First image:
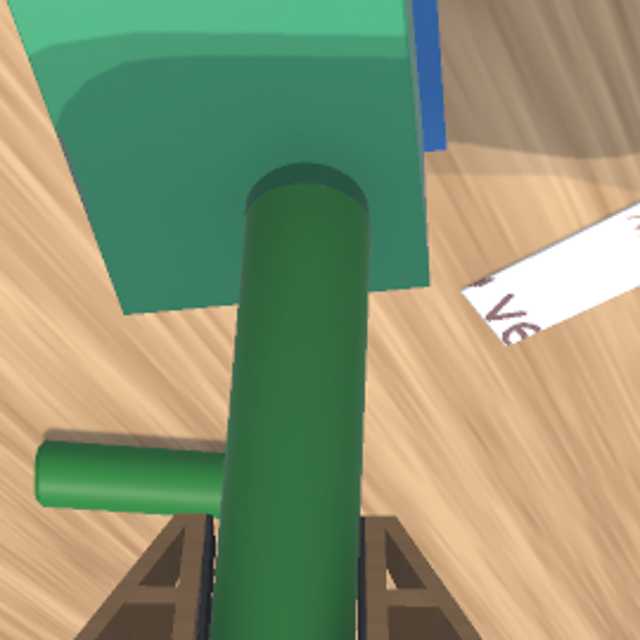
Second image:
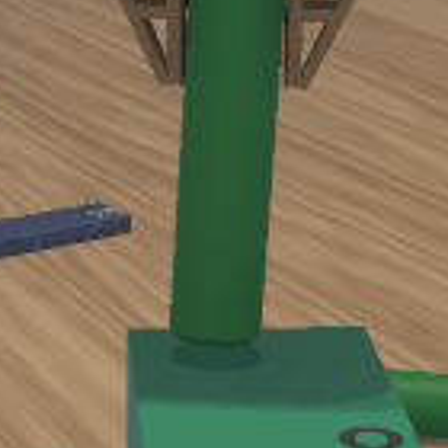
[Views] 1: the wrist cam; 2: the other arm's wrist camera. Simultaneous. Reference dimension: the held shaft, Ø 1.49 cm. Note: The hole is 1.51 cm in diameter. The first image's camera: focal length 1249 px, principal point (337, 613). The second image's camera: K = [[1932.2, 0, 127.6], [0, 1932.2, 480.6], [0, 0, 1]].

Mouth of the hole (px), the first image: (307, 214)
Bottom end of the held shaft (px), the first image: (308, 218)
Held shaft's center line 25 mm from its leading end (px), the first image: (297, 400)
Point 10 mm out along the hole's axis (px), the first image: (305, 272)
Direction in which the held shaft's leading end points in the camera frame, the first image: [0.04, -0.92, 0.38]
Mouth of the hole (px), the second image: (216, 354)
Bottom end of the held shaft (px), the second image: (214, 340)
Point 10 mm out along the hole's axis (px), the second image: (217, 296)
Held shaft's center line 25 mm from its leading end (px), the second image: (224, 184)
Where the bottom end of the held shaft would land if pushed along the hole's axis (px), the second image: (213, 359)
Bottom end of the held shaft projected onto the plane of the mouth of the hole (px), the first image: (309, 200)

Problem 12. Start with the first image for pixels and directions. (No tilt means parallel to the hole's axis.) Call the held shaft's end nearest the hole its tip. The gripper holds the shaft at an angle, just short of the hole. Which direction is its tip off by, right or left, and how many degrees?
Right, 2 degrees

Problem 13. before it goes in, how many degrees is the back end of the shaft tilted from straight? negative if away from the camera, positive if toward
-10°

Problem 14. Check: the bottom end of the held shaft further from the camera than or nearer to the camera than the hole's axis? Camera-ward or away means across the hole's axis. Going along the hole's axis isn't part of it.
Nearer

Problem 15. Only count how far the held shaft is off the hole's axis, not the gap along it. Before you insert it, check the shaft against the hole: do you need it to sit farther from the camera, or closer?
Farther

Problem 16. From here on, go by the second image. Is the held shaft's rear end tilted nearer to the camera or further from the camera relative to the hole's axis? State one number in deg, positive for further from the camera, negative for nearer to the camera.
10

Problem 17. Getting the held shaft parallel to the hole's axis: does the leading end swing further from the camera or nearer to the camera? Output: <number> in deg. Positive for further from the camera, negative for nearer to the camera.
10
